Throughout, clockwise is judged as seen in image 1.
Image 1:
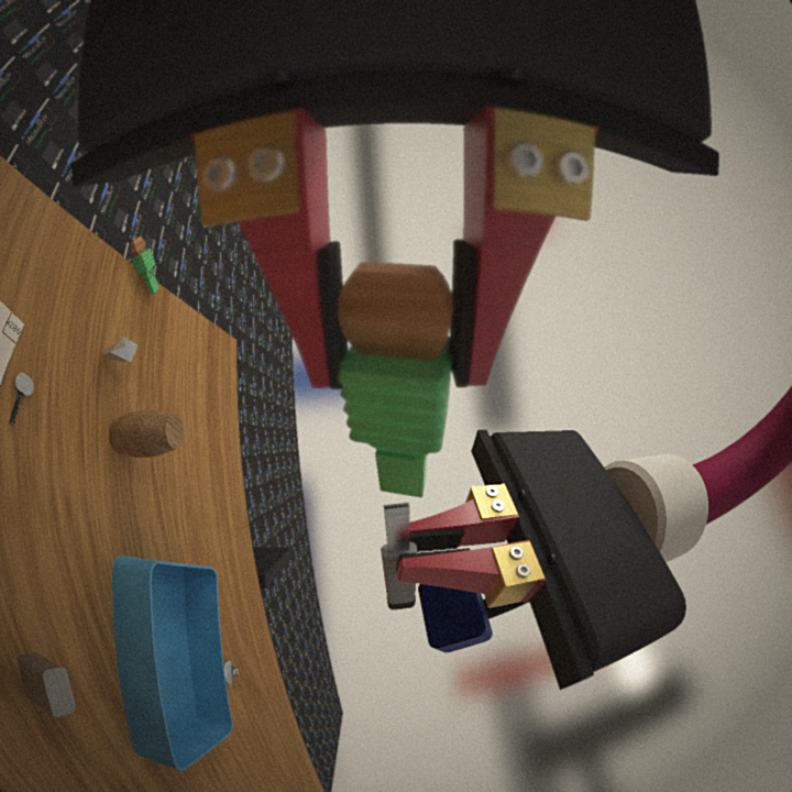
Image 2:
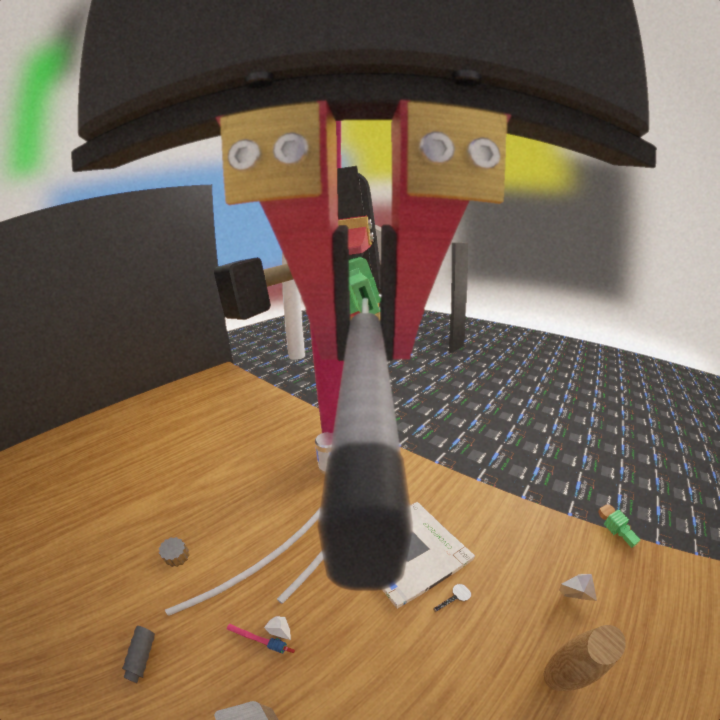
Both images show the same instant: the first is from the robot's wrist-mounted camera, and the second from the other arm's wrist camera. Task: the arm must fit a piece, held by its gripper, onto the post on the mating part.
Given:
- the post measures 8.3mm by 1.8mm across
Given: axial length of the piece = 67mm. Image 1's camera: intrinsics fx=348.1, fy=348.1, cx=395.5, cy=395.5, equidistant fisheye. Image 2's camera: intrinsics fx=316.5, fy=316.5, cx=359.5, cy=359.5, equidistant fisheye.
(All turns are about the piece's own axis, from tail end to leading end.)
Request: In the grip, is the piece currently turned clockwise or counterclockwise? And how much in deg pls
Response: clockwise, 13°
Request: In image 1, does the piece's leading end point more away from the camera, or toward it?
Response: away
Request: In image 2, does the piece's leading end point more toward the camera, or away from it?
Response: toward
